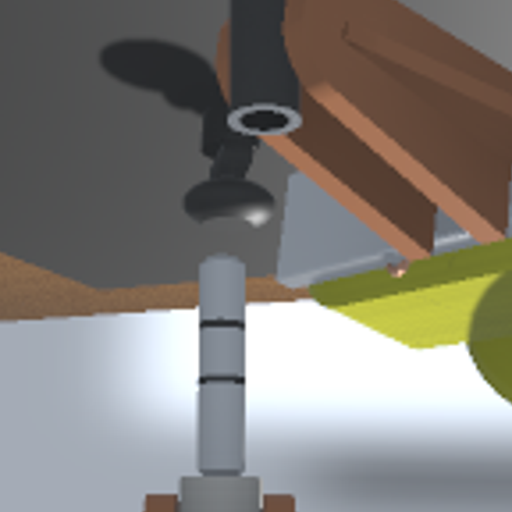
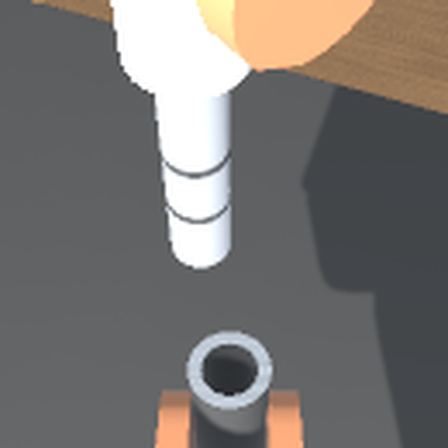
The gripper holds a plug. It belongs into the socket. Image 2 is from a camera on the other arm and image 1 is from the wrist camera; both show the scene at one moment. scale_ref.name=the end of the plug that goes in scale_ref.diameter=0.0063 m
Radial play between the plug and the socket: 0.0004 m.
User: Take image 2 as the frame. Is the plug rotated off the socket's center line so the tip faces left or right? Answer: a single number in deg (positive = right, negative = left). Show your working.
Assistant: Tip at [201, 246]
30 mm back along its center line: [188, 47]
If it were straight, that would be at [188, 47]
The difference has a component of 0.0 px left
At about 12.31 px/mm, that's 0.0 / 12.31 = 0.0 mm
Its tail end leans asin(0.0 / 30) = 0° that way
Answer: 0
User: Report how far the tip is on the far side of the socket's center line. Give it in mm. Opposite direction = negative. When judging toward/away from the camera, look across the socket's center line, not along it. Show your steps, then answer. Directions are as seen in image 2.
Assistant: Image 2: tip at [201, 246], socket at [229, 369]
Image 1: tip at [222, 259], socket at [264, 120]
Let g be the gap along the axis, d the offset away from image 2's camera, and s the offset to the right in image 2
s ≈ -2.6 mm
In image 2 it looks 13.3 mm out along the axis: 0.43 g + 0.9 d + 0.02 s = 13.3
In image 1 it looks 18.1 mm out along the axis: 0.92 g - 0.26 d - 0.29 s = 18.1
Solving: g = 20.3 mm, d = 5.1 mm
Answer: 5.1
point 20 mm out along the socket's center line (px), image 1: [263, 260]
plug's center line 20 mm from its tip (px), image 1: [221, 404]
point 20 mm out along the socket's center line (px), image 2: [227, 288]
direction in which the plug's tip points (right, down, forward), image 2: [0.00, 0.48, 0.88]
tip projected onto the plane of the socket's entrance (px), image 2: [207, 333]
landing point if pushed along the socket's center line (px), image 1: [224, 116]
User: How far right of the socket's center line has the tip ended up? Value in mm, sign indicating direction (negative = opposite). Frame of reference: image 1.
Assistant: -5.6
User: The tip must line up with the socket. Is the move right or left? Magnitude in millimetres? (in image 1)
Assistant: 5.6 mm right
